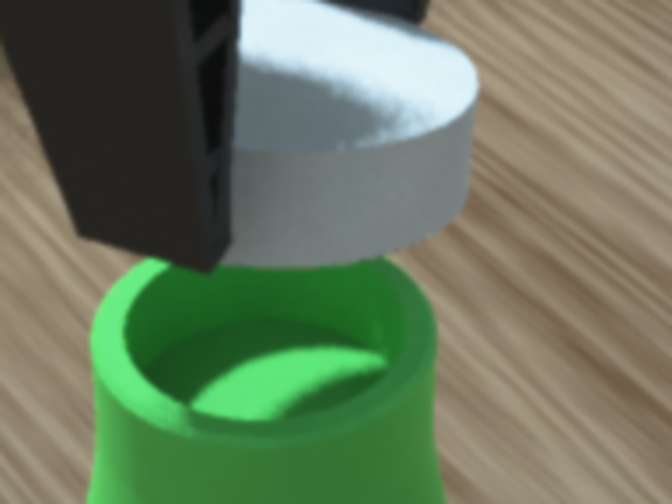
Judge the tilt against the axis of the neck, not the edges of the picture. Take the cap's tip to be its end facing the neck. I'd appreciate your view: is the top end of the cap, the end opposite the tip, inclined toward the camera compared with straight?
No

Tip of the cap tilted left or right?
Left

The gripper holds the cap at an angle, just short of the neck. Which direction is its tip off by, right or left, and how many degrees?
Left, 3 degrees
